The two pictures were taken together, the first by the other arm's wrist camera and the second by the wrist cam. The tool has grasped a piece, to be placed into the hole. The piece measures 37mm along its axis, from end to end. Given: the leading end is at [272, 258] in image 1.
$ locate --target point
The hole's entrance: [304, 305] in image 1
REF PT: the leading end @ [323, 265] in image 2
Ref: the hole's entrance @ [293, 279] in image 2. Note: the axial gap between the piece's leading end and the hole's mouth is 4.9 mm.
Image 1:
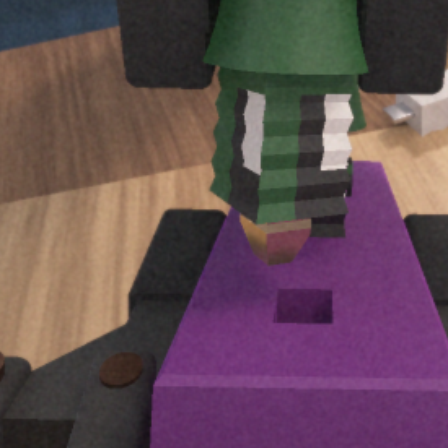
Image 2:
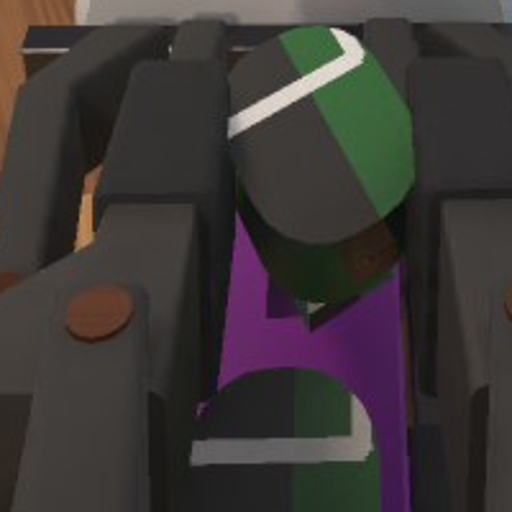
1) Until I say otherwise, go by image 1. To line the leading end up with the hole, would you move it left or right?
right
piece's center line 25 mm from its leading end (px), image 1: [285, 34]
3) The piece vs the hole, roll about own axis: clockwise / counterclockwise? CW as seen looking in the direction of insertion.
counterclockwise
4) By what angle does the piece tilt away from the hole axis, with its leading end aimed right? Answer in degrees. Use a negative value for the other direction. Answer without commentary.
-1
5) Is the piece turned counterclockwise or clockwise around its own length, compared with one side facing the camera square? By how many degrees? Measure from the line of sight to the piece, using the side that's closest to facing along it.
counterclockwise, 26 degrees
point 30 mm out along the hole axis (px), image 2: [289, 170]
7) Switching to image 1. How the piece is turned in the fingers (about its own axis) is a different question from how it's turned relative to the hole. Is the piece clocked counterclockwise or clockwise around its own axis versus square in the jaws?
counterclockwise
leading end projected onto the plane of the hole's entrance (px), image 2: [323, 280]
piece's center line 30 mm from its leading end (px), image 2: [318, 158]
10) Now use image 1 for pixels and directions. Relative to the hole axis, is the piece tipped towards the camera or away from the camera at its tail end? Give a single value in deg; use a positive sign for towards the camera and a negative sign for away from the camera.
-1
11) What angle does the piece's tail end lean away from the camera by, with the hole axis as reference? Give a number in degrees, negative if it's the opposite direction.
1
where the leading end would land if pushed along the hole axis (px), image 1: [270, 303]
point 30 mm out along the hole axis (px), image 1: [312, 35]
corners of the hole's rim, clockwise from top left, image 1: [277, 288], [331, 289], [333, 324], [272, 322]
